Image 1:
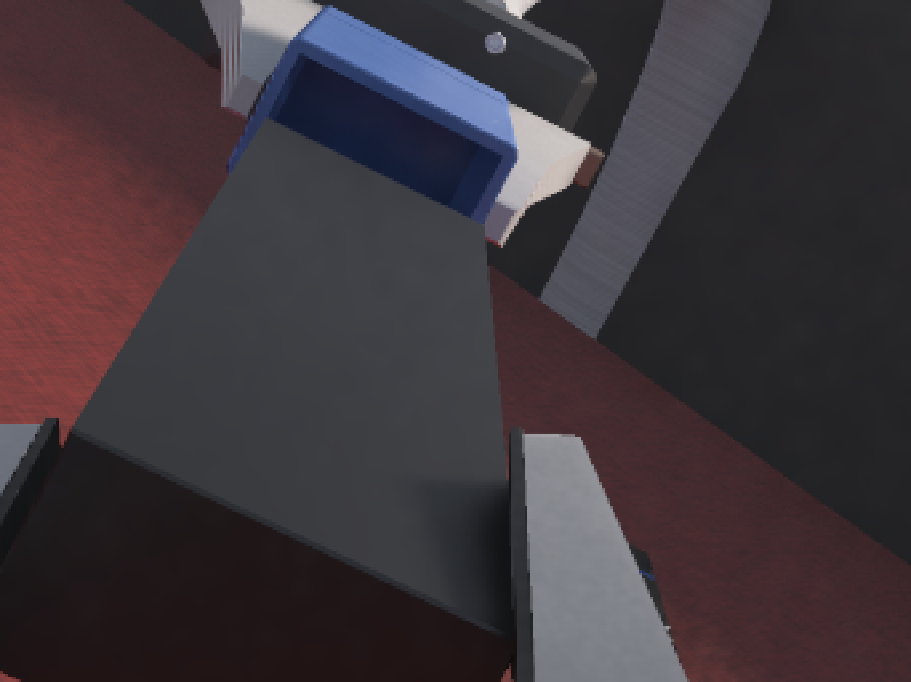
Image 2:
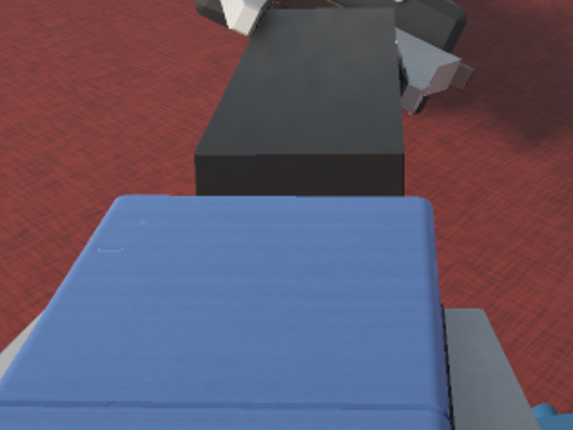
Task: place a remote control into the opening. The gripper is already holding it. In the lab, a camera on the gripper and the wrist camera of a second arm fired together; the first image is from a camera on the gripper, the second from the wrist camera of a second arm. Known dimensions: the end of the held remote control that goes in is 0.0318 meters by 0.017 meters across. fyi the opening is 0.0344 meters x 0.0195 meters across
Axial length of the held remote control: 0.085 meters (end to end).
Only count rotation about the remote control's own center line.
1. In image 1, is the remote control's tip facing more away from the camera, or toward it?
Away
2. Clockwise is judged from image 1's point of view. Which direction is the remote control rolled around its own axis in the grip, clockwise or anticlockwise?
Clockwise
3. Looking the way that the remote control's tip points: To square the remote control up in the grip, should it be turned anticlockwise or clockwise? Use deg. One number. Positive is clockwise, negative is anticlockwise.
-26
